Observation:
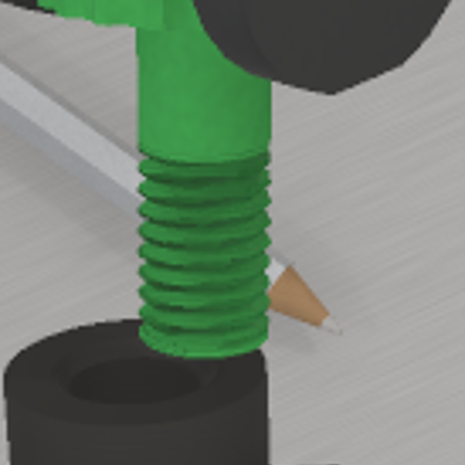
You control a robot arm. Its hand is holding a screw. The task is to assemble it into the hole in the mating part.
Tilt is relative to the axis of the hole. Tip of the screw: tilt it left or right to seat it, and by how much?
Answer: Right by 3°
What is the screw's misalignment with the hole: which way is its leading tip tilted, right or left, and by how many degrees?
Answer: Left, 3 degrees
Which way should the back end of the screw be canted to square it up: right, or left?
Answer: It should be canted left.
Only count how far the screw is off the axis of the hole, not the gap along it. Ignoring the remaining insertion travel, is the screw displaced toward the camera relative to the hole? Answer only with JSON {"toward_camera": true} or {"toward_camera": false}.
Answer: {"toward_camera": true}
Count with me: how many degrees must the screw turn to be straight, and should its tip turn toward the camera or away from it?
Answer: 3 degrees, away from the camera.
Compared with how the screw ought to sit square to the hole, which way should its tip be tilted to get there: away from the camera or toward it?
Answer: Away from the camera
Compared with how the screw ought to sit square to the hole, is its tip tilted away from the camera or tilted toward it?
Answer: Toward it
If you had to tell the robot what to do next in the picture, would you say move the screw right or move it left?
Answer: I'd say move it left.
